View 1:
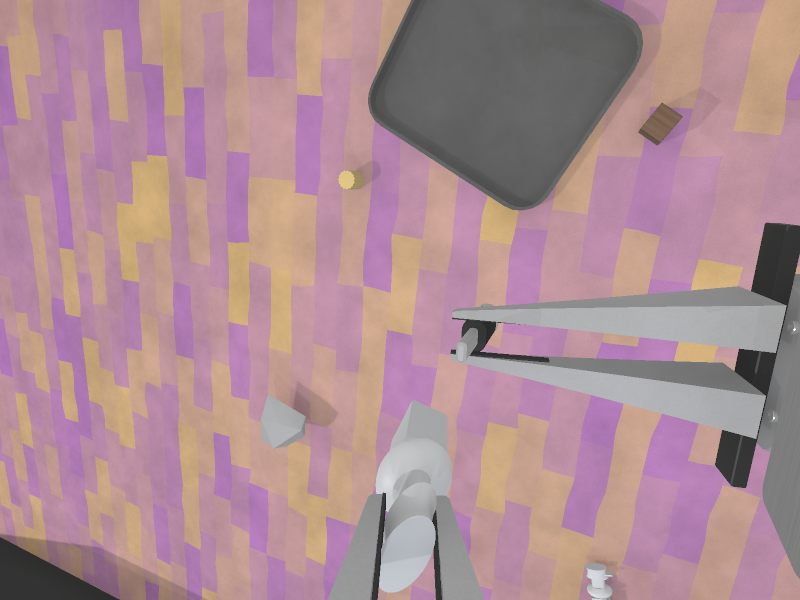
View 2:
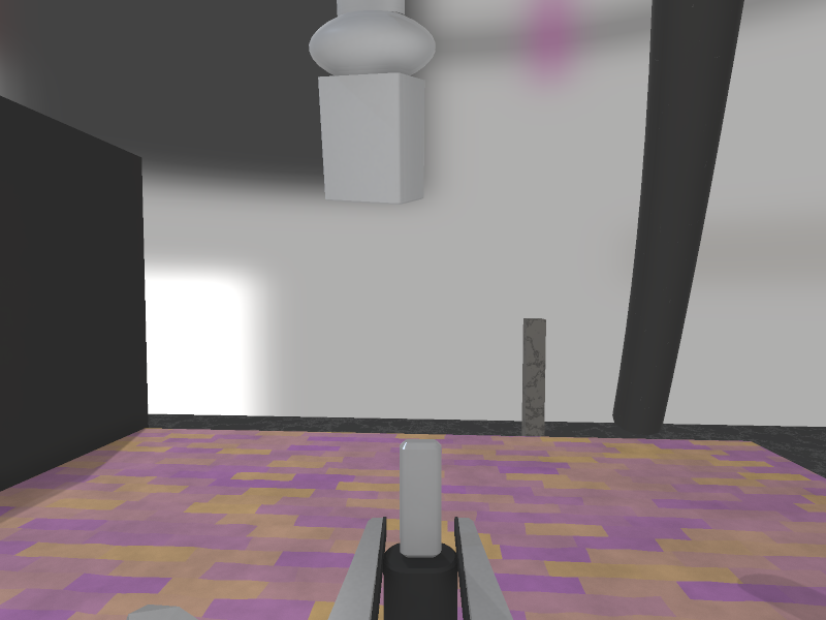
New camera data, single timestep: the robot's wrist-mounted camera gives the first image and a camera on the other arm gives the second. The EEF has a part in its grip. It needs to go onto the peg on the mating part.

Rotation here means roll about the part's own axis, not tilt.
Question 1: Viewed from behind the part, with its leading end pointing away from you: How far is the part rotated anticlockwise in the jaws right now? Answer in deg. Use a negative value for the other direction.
-24
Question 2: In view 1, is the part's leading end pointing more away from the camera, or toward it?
Away
